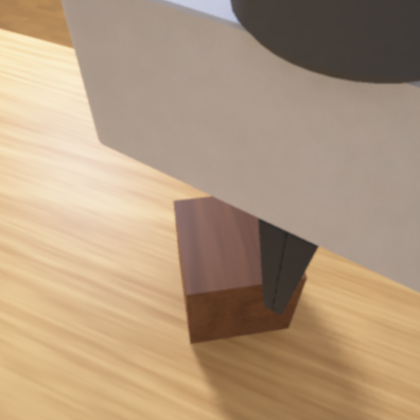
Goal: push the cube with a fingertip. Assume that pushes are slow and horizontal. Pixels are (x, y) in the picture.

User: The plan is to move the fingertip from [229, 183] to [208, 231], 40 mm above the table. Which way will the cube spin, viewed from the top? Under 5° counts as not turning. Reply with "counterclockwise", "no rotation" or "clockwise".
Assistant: counterclockwise
